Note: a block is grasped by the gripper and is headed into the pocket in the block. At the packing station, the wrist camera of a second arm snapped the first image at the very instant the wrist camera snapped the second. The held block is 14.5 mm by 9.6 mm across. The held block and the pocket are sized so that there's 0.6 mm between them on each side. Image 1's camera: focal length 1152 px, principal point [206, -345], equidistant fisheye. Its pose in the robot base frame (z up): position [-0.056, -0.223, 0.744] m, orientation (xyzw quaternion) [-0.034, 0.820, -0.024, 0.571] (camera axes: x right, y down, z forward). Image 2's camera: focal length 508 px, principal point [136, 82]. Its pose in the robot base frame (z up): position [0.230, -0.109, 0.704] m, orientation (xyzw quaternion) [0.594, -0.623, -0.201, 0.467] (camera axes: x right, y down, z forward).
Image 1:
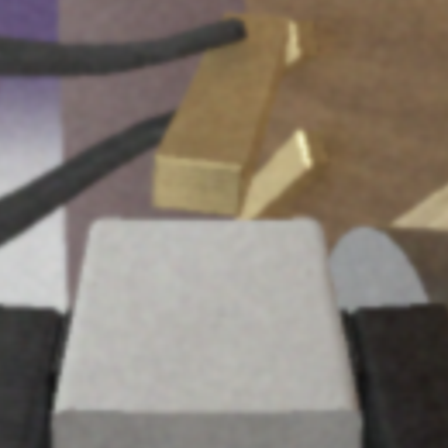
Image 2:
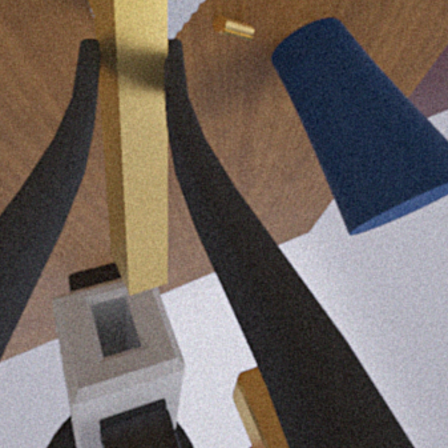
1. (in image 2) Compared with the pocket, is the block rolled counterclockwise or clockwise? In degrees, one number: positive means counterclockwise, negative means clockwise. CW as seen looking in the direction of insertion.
3
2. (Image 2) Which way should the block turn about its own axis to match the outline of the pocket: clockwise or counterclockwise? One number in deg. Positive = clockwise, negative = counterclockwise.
3
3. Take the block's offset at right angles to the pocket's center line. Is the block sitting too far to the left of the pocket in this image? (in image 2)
No
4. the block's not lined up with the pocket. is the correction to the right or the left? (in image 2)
to the left
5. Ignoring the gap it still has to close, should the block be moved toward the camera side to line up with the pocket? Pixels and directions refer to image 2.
No
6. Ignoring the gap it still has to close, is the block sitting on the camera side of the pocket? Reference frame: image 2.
Yes
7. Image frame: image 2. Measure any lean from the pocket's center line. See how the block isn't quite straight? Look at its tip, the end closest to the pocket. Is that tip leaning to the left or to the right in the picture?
Right
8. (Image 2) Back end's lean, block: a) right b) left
b
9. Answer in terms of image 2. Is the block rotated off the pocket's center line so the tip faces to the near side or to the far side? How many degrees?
near side, 9°
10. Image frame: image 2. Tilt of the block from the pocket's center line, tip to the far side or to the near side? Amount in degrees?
near side, 9°
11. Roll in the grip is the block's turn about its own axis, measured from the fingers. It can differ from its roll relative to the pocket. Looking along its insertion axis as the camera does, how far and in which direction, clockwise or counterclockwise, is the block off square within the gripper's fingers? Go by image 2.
It's 20° counterclockwise off square in the fingers.
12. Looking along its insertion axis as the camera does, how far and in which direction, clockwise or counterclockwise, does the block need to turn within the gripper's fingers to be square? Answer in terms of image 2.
It needs to turn 20° clockwise in the fingers.
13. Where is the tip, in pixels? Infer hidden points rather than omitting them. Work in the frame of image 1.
[197, 188]
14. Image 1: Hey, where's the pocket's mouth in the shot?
[216, 307]
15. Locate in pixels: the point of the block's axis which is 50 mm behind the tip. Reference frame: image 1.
[239, 79]
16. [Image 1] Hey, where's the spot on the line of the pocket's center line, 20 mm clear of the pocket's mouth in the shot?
[215, 241]
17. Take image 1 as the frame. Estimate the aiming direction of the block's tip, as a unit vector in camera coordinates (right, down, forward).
[-0.16, 0.00, -0.99]
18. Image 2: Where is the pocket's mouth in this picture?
[115, 322]
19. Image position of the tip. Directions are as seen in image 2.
[138, 268]
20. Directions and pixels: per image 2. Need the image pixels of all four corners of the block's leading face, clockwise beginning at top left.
[114, 254], [144, 246], [163, 284], [131, 294]
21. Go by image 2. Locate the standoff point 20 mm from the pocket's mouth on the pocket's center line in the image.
[114, 282]
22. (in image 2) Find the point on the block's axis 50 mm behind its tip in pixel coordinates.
[131, 93]
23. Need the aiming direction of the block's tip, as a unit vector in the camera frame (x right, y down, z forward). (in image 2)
[0.03, 0.88, 0.47]
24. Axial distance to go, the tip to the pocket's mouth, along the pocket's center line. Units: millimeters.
27.8 mm
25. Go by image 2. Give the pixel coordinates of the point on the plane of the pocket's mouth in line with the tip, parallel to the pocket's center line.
[136, 325]
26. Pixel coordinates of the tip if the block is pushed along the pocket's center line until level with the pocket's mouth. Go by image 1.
[195, 275]
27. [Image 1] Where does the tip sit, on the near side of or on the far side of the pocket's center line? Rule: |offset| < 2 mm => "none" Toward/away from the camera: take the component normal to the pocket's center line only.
near side
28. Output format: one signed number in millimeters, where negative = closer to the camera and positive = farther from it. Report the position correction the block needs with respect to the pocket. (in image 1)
5.6
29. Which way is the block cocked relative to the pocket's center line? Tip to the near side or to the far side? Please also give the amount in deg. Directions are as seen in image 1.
0°
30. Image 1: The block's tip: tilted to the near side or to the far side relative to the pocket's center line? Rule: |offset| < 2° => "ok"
ok
